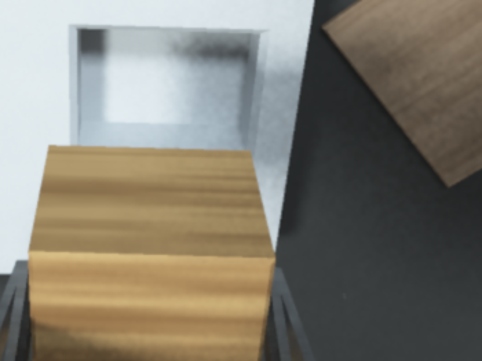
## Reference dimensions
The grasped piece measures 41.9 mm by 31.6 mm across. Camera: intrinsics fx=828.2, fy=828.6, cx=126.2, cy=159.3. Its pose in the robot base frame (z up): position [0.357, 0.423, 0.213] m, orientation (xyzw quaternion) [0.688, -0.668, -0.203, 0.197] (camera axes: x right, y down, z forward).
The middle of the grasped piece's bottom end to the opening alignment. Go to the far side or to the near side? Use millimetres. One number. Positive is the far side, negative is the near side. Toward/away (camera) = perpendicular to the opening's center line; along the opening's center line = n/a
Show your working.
Leading end at (146, 208), opening at (165, 97)
Gap along the axis ≈ 43.7 mm
Pushed straight in, it lands at (145, 110)
Its miss has a component of 12.0 px to the far side
Scale that way ≈ 3.36 px/mm
Offset = 12.0 / 3.36 = 3.6 mm
So: -3.6
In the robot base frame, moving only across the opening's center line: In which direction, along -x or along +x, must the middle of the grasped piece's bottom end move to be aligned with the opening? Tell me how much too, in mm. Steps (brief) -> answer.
Move right ≈ 5.1 mm, along [0.07, -1.00, 0.00]
Move to the far side ≈ -3.6 mm, along [-1.00, -0.07, 0.00]
x: 5.1 × 0.07 + -3.6 × -1.0 = 4.0 mm
So: +x, 4.0 mm
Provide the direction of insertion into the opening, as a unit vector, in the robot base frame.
[0.00, 0.00, -1.00]
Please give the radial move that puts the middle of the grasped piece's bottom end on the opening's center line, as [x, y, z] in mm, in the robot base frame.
[3.9, -4.9, 0.0]
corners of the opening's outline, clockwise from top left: (76, 31), (261, 36), (246, 157), (77, 152)
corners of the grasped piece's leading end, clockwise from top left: (52, 146), (245, 151), (232, 266), (55, 261)
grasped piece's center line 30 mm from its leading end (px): (147, 298)
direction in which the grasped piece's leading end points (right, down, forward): [0.01, -0.50, 0.86]
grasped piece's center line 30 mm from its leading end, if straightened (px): (147, 303)
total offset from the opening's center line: 6.2 mm
